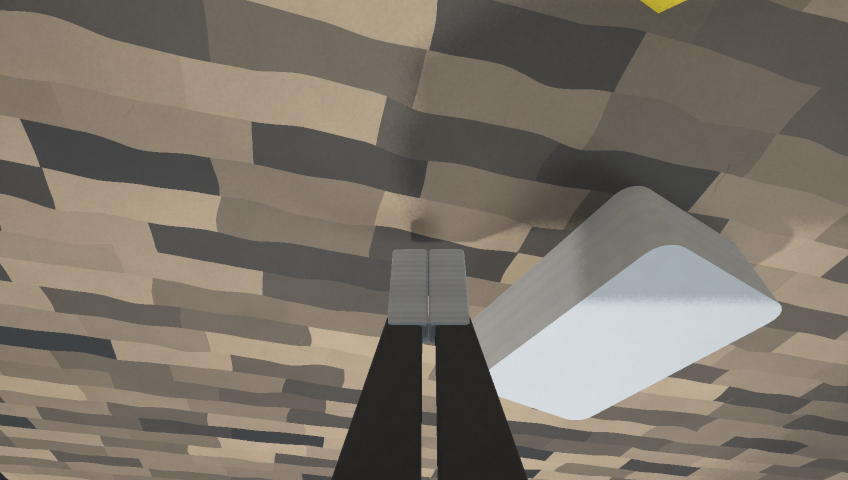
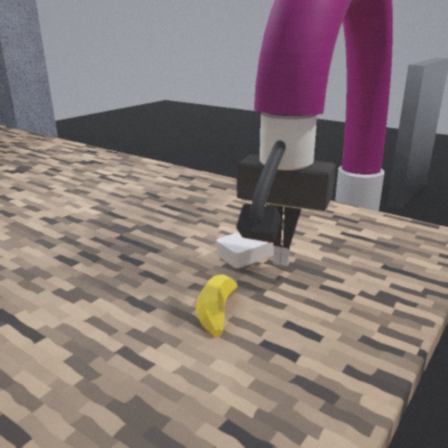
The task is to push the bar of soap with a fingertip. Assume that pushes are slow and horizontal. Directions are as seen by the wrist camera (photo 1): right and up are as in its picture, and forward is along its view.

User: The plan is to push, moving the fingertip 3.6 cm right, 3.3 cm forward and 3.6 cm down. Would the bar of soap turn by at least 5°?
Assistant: Yes.

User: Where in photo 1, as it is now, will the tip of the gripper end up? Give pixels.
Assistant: (529, 355)

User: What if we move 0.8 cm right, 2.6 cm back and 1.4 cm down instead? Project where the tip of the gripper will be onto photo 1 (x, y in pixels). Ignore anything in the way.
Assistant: (467, 324)

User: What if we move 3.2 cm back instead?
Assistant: (429, 266)
